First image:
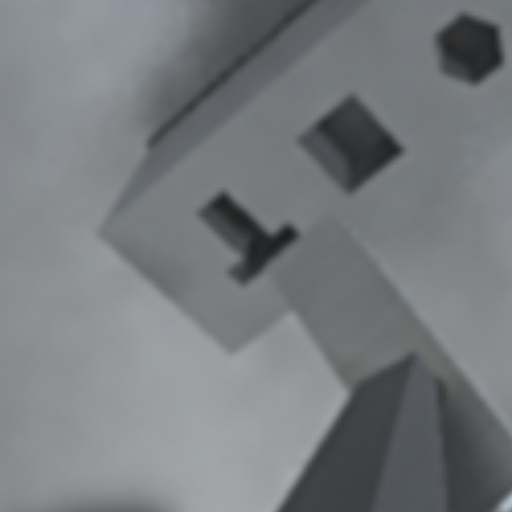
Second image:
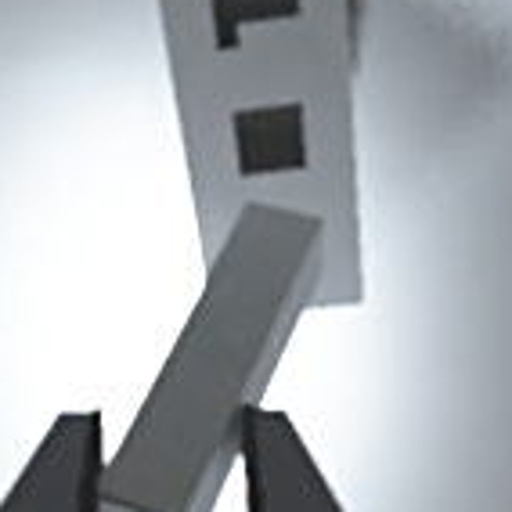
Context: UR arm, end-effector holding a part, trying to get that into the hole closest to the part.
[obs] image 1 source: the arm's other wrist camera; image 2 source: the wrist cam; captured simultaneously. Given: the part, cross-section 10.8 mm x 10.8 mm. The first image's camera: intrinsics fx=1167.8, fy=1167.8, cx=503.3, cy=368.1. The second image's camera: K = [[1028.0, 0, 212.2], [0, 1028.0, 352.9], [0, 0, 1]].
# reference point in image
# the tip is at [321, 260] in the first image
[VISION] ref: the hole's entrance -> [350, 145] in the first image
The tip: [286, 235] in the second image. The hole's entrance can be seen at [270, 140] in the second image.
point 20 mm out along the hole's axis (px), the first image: [335, 203]
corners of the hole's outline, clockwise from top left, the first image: [294, 140], [352, 92], [405, 151], [348, 196]
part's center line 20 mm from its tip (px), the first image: [392, 357]
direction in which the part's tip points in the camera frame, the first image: [-0.50, -0.60, 0.63]
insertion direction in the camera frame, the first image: [-0.01, -0.55, 0.84]
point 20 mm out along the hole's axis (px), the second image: [278, 188]
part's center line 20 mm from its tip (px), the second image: [233, 343]
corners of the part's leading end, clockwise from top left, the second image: [252, 201], [321, 218], [320, 268], [254, 251]
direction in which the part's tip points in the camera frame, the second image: [0.38, -0.75, 0.55]
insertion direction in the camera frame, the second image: [-0.02, -0.54, 0.84]
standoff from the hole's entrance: 36 mm
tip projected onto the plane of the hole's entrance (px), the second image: [270, 140]
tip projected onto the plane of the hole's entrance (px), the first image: [350, 145]

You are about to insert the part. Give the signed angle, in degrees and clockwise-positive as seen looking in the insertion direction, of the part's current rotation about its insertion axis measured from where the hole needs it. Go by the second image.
+7.7°

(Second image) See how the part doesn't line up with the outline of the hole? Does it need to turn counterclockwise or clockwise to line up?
counterclockwise

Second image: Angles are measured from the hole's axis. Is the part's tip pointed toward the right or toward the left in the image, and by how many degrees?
Toward the right, 26.5°

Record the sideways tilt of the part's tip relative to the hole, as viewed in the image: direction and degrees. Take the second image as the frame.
Right, 26.5°

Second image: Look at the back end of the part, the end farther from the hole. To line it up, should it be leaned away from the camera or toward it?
Toward it

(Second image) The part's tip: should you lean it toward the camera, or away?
away
